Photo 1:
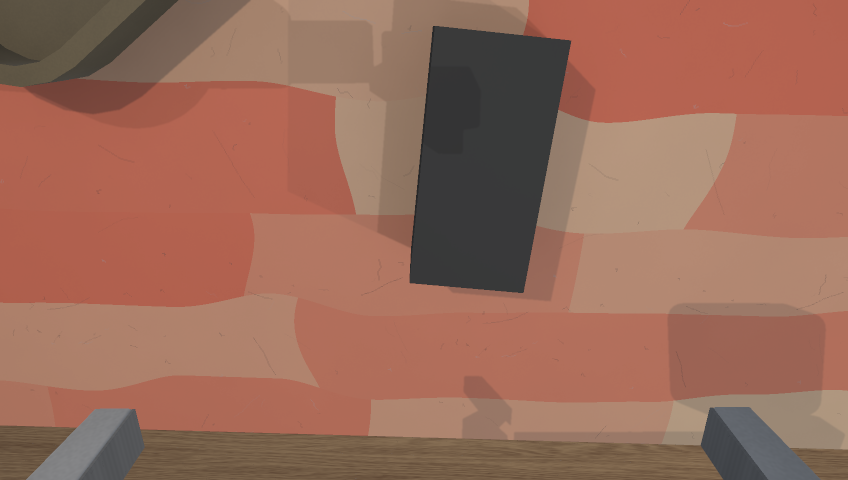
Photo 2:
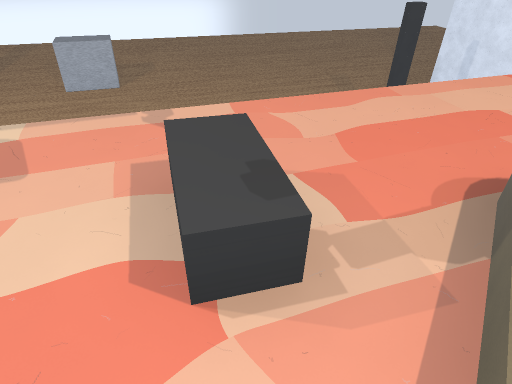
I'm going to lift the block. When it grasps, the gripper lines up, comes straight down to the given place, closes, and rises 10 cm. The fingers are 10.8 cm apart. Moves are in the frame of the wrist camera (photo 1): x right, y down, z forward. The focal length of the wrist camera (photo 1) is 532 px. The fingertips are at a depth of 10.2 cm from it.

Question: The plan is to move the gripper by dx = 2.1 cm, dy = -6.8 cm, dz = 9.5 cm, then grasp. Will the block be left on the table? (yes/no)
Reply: yes

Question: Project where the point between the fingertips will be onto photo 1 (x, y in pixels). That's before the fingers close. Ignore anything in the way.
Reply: (480, 152)

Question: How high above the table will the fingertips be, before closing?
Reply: 4.0 cm
